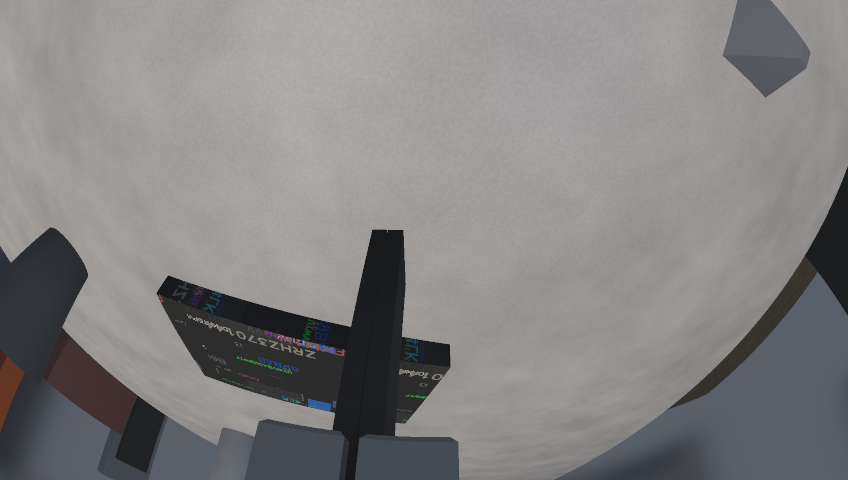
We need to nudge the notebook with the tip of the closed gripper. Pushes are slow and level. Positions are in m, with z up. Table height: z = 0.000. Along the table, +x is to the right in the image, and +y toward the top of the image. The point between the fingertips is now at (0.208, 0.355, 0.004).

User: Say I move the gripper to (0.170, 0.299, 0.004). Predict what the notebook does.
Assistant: It slides along with almost no turn.

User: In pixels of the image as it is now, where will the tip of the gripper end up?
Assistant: (315, 349)

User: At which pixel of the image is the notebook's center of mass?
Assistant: (297, 369)

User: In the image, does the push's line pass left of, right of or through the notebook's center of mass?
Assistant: Through it

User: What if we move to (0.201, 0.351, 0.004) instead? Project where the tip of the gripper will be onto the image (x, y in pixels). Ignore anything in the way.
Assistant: (368, 266)
